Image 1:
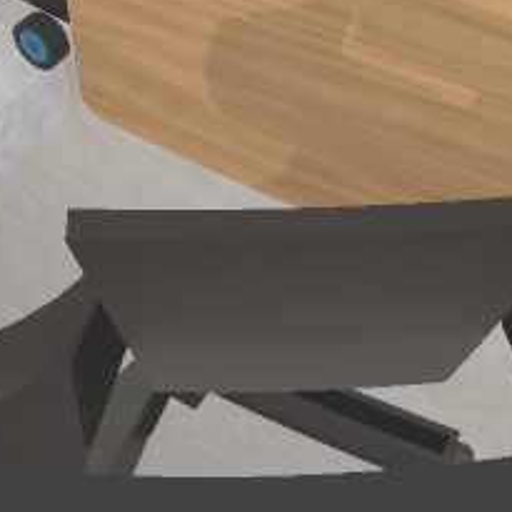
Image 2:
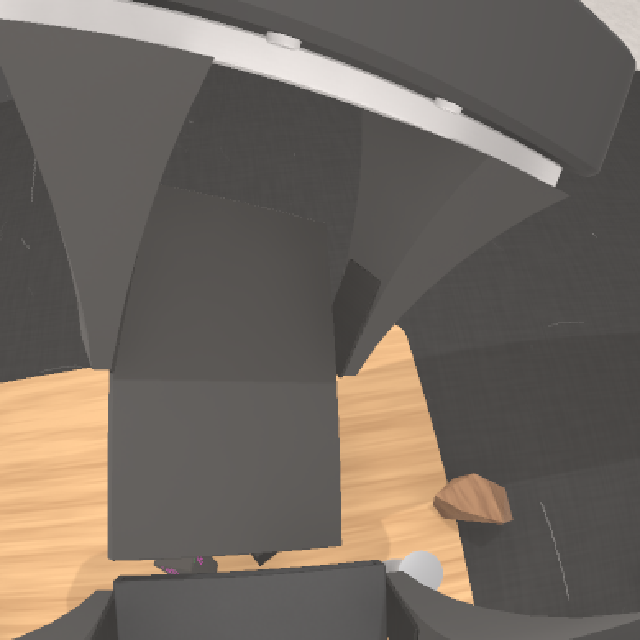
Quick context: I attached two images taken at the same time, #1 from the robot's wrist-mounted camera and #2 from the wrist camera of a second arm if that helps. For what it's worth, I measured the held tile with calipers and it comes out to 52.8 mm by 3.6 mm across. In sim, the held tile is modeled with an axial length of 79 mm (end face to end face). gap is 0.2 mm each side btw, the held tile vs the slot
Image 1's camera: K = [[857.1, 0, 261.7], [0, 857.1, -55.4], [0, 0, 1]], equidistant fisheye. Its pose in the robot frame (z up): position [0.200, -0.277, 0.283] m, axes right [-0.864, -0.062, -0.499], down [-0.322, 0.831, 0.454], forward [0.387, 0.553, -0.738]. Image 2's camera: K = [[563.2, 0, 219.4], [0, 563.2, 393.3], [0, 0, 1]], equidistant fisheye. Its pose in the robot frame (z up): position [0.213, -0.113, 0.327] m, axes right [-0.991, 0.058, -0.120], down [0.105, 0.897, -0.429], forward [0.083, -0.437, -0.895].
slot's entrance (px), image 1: [315, 392]
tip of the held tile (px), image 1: [301, 382]
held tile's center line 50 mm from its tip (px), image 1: [315, 306]
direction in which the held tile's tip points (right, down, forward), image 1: [0.01, 0.65, 0.76]
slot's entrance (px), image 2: [249, 573]
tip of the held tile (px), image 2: [234, 554]
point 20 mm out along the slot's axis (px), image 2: [243, 478]
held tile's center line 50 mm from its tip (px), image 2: [231, 320]
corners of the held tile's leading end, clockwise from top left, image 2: [107, 558], [332, 545], [341, 546], [112, 561]
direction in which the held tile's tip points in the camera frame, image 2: [0.01, 0.98, -0.18]
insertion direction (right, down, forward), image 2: [0.06, 0.99, -0.14]
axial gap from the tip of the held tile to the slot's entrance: 4.2 mm
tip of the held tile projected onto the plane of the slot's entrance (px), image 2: [235, 574]
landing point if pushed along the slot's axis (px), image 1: [302, 386]
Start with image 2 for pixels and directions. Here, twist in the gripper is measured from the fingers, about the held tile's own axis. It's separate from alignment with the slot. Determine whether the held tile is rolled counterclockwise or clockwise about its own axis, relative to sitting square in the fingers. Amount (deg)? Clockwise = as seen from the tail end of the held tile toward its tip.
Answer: 0°
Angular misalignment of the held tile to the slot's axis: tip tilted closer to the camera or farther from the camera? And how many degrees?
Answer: closer, 3°
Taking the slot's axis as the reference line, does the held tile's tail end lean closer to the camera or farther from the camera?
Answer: farther
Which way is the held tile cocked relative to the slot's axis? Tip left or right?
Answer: left
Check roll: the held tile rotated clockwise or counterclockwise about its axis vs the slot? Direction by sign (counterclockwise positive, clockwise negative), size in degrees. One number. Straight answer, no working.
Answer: +28
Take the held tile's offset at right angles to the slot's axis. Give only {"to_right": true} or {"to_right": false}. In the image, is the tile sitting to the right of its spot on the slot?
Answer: {"to_right": false}
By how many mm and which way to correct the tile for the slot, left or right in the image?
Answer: 2.7 mm right
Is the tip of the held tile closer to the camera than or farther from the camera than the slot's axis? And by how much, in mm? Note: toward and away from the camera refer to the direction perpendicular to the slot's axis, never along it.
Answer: farther, 0.1 mm
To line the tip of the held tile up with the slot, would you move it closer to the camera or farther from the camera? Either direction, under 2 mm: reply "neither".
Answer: neither
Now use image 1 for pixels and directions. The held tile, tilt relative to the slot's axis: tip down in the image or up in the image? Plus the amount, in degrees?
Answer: down, 1°
